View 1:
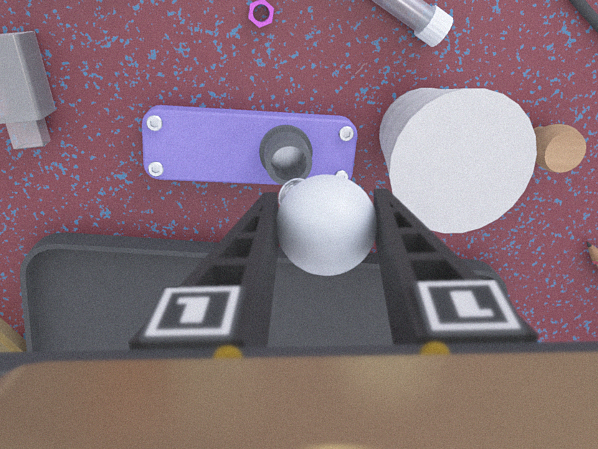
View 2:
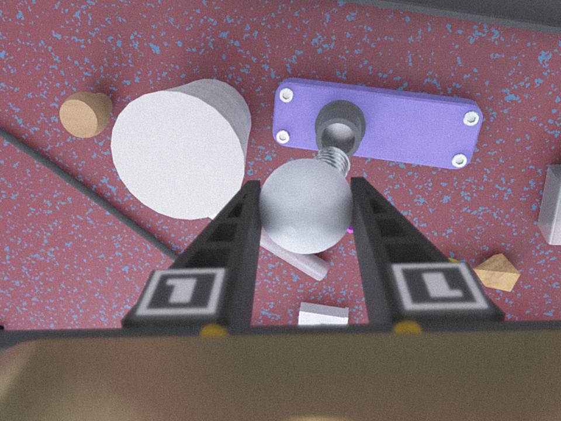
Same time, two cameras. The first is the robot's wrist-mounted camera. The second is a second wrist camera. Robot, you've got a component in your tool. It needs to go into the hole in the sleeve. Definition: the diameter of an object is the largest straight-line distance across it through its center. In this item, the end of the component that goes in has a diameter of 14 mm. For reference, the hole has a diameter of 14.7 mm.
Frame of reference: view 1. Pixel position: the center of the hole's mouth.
[289, 163]

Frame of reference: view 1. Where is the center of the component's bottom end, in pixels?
[296, 196]

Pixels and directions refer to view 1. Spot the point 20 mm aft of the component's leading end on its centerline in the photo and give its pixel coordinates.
[313, 213]

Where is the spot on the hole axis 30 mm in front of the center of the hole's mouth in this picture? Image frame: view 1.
[295, 189]

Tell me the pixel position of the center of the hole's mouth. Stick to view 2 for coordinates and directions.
[337, 139]

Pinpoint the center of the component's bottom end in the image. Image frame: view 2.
[332, 162]

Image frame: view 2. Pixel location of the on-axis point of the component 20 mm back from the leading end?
[316, 188]

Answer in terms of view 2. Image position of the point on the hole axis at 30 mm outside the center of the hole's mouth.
[332, 168]

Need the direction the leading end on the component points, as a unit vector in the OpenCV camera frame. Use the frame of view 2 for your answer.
[0.35, -0.52, 0.78]

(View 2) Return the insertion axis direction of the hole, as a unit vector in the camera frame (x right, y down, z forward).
[0.16, -0.48, 0.86]

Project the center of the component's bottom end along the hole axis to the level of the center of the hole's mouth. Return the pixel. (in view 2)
[337, 133]

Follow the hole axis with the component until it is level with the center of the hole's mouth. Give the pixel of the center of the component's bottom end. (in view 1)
[289, 169]

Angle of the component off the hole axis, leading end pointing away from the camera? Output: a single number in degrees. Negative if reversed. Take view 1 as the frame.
+1

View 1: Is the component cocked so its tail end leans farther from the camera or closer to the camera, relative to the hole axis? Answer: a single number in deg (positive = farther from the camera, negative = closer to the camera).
-1

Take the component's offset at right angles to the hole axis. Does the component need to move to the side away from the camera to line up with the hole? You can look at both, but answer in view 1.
No

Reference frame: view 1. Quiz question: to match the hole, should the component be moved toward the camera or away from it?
Toward it

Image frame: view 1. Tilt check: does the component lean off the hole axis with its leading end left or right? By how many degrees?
12° left

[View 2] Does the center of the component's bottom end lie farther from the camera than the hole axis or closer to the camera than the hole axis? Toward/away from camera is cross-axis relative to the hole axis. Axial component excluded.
closer

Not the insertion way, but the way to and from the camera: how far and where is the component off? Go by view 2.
2.6 mm too close to the camera
